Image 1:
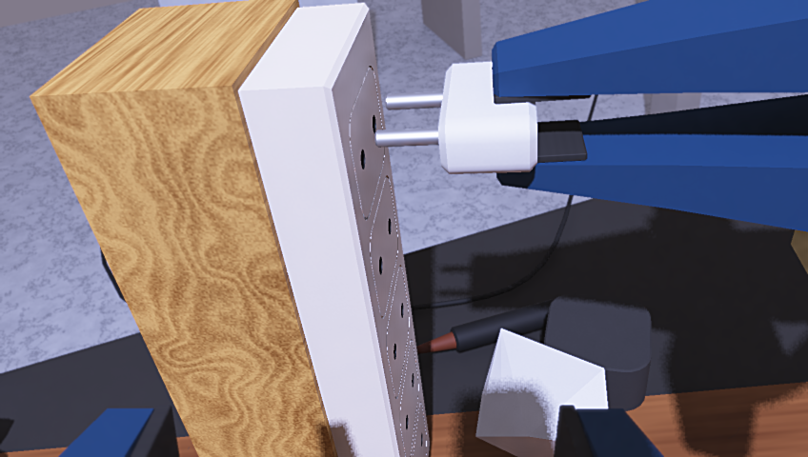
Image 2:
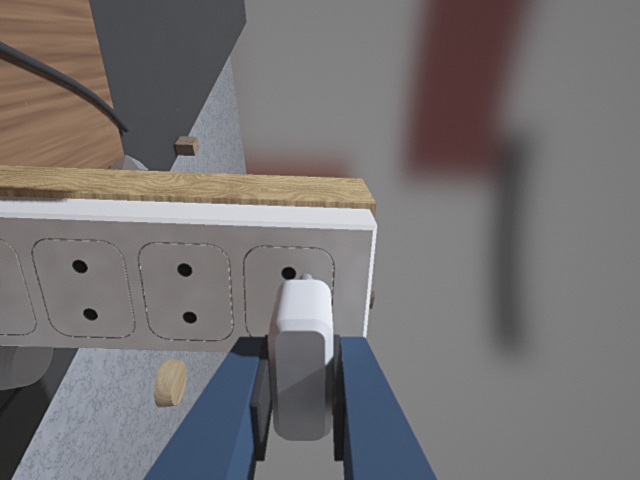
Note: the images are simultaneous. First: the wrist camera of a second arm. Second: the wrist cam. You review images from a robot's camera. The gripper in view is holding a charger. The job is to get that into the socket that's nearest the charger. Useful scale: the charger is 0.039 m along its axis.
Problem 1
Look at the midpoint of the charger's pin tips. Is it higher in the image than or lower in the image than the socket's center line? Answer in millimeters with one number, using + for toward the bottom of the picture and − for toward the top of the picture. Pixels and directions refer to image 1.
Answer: -5
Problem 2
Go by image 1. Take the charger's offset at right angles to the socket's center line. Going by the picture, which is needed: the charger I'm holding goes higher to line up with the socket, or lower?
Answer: lower
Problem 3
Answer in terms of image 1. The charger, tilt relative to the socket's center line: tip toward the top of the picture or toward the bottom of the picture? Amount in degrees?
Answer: 0 degrees
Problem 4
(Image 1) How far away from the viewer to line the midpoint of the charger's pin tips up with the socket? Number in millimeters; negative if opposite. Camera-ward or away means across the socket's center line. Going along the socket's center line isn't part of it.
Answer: 3
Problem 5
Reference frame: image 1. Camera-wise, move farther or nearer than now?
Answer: Farther
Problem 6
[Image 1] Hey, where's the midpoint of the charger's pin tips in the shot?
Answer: (381, 119)
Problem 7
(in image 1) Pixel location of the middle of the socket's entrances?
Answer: (368, 141)
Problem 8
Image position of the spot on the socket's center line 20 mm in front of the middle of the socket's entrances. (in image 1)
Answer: (442, 138)
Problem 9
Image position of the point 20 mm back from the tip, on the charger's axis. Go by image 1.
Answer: (457, 116)
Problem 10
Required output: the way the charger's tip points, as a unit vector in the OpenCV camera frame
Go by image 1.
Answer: [-0.99, 0.02, 0.17]
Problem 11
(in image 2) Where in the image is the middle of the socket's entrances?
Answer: (288, 297)
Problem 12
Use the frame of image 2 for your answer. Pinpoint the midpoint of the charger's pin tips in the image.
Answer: (306, 303)
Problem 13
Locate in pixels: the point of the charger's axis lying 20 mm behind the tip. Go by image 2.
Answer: (304, 339)
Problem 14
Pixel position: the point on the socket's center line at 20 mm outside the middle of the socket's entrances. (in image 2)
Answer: (283, 331)
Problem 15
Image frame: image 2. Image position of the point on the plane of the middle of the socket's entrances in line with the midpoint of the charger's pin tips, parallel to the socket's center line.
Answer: (306, 297)
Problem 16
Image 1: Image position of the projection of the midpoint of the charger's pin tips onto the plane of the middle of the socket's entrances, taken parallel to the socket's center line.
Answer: (365, 120)
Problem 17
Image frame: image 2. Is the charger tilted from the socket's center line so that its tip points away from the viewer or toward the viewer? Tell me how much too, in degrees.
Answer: 0 degrees
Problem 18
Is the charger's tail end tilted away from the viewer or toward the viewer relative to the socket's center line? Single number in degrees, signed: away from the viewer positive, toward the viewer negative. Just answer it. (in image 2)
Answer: 0
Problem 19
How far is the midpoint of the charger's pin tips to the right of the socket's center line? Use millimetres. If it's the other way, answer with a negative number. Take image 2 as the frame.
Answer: 6
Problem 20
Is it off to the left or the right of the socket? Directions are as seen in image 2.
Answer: right
